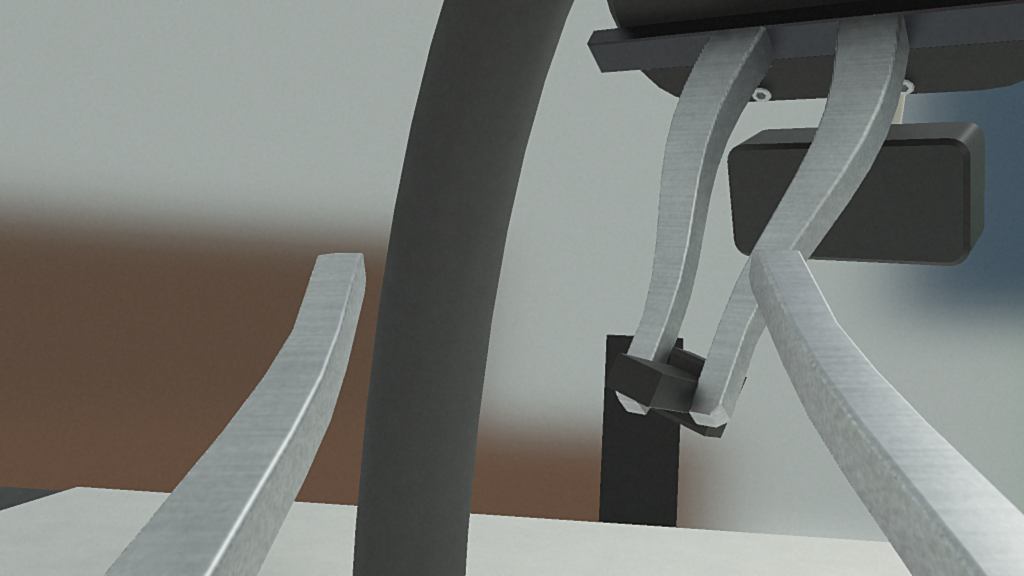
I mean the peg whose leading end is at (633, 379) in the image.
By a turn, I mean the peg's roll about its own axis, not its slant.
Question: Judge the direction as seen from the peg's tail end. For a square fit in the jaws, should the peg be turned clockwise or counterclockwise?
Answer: clockwise
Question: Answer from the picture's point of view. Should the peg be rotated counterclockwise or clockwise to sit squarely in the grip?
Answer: counterclockwise
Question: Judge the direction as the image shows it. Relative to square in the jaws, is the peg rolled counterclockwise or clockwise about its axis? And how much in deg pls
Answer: 16° clockwise
